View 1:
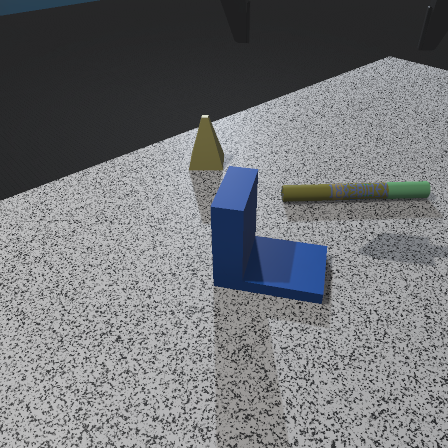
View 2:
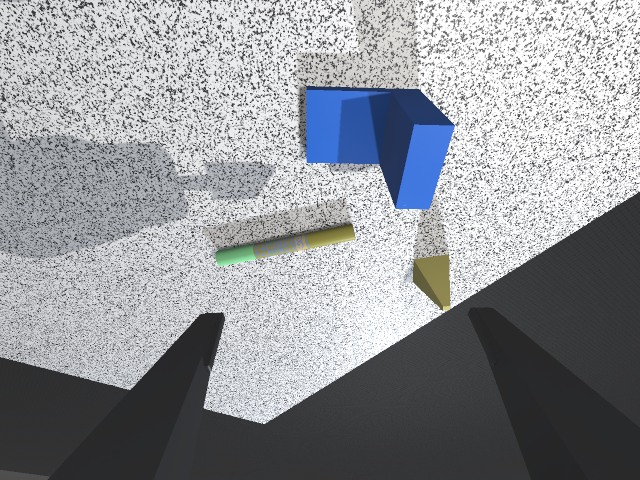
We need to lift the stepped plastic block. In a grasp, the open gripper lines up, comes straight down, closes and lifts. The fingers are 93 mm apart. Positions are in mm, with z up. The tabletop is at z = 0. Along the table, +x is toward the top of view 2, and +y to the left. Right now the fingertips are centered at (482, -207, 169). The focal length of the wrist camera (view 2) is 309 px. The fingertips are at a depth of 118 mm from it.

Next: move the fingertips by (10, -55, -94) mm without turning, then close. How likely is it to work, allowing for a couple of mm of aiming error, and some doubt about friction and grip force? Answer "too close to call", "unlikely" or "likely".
too close to call

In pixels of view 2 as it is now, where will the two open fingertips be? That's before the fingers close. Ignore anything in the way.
(348, 173) and (504, 170)
